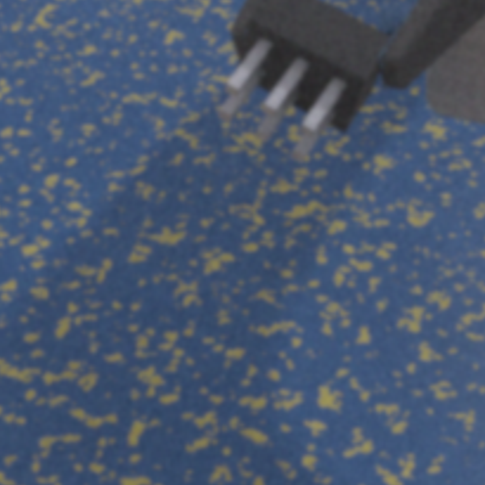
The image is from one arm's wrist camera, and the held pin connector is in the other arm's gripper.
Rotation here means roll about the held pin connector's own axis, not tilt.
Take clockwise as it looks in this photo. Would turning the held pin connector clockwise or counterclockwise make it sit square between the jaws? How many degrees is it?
26° counterclockwise
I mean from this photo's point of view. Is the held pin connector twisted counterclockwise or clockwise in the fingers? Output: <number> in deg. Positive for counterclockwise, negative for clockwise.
-26
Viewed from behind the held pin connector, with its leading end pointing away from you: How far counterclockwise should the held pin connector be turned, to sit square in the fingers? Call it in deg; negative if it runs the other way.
-26
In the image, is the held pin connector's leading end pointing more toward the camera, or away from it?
toward
